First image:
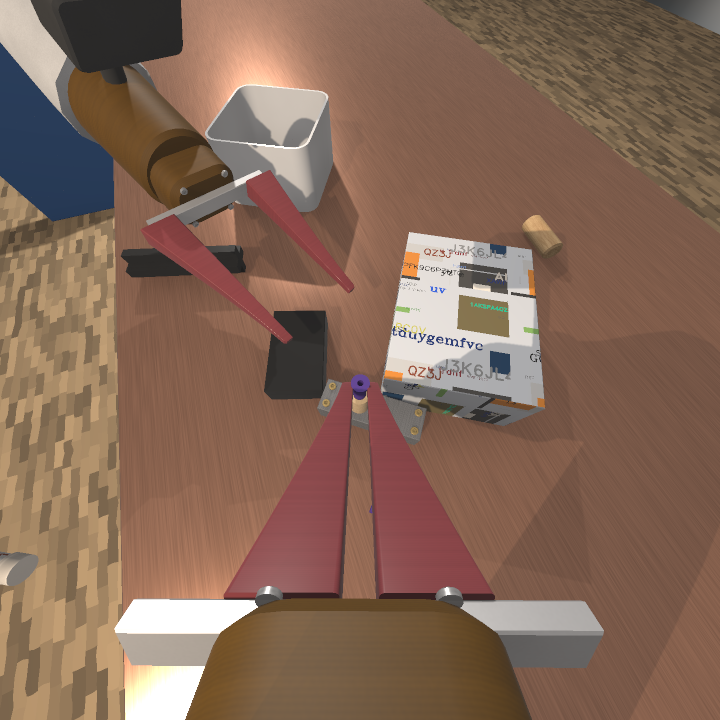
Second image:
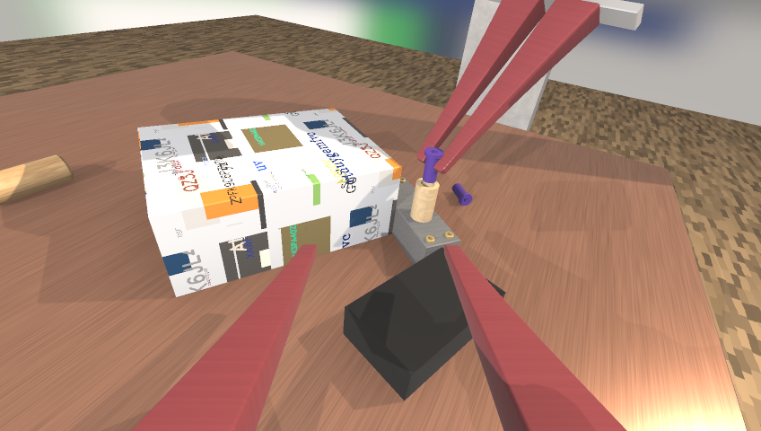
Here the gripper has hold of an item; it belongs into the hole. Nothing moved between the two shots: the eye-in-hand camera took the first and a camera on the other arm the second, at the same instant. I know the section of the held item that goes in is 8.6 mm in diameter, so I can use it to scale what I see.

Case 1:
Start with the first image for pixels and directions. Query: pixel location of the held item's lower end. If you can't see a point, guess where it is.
(359,393)
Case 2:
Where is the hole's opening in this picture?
(359,393)
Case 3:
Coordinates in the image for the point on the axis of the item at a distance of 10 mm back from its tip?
(359,388)
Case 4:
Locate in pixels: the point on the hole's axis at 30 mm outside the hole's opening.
(359,377)
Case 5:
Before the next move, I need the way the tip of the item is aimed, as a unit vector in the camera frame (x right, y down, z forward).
[-0.03, 0.43, 0.90]
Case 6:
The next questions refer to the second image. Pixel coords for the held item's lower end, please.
(429,179)
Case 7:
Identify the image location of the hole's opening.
(427,183)
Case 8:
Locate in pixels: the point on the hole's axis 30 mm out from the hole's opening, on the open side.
(436,139)
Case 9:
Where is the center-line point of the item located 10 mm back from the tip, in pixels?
(431,165)
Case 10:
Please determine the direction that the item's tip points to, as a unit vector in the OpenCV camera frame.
[-0.07, 0.80, 0.59]
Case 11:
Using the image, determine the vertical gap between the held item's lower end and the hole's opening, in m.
0.0026
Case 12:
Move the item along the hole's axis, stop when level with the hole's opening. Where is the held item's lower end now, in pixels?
(428,183)
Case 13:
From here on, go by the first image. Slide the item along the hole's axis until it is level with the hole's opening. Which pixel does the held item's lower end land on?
(359,394)
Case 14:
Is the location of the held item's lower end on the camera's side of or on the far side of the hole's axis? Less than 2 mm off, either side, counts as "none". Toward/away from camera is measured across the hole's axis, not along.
none
